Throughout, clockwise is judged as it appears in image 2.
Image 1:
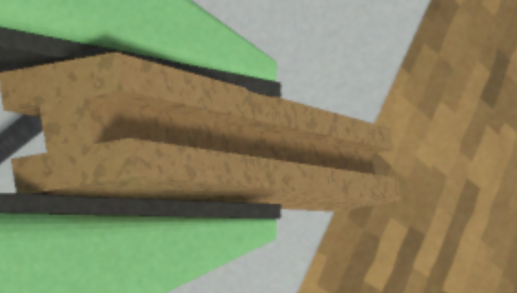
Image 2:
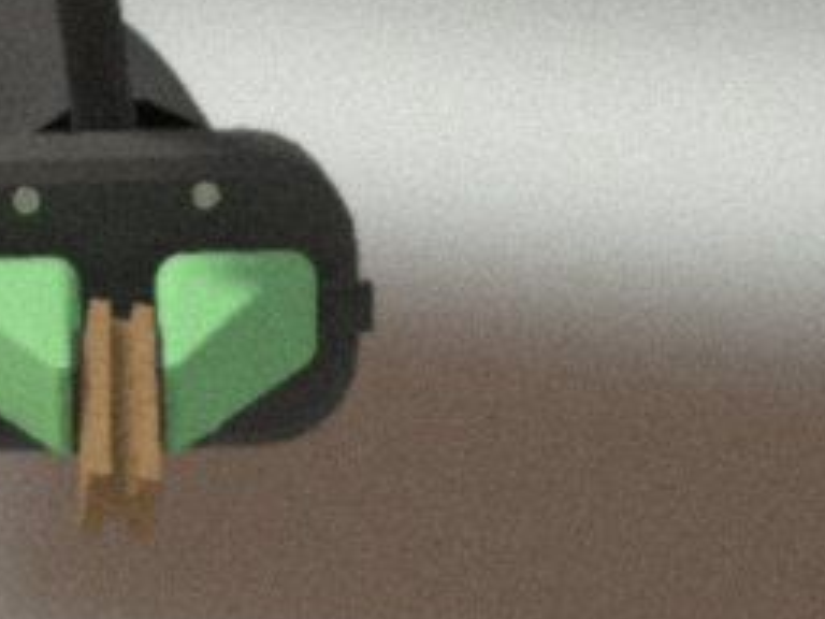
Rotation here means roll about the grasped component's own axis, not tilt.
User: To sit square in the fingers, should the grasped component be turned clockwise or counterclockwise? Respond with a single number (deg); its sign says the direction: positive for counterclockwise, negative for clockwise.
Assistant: 9.1
